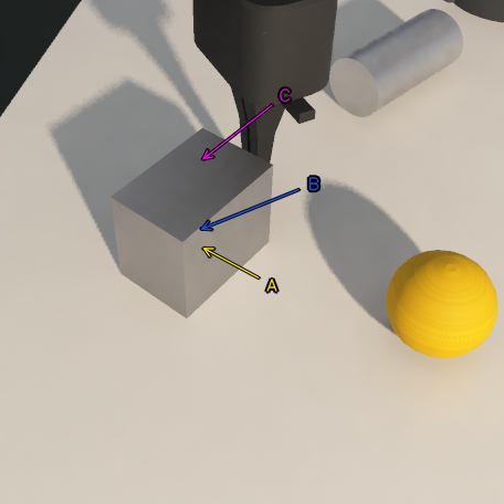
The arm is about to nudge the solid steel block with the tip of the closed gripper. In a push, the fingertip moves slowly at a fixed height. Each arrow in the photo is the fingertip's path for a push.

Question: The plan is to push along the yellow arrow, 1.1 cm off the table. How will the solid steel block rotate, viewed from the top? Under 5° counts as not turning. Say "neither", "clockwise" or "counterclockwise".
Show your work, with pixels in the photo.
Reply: The push goes from [258, 277] to [204, 248].
In the photo, it goes mostly left.
The center of mass is at [194, 220]. Projected to the push's height, it's at [195, 243].
The push's line passes through the center of mass.
Pushing left, through the center of mass, slides it with almost no turn.
Answer: neither
